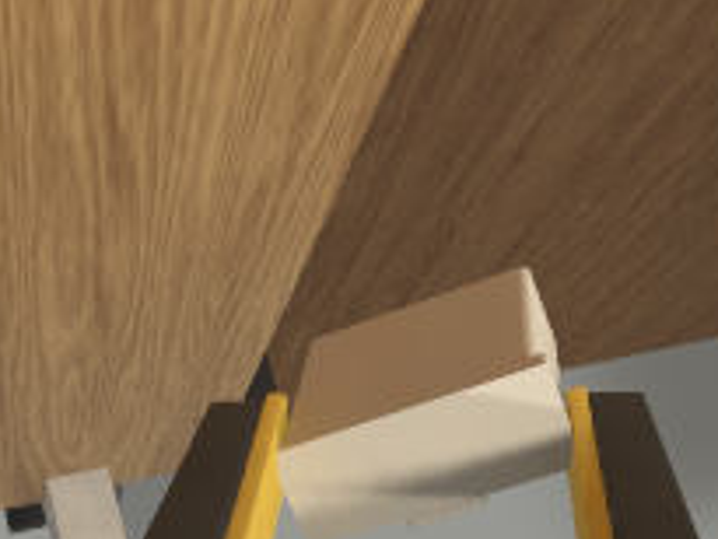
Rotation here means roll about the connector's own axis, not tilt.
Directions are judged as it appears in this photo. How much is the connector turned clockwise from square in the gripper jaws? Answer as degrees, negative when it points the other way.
-19
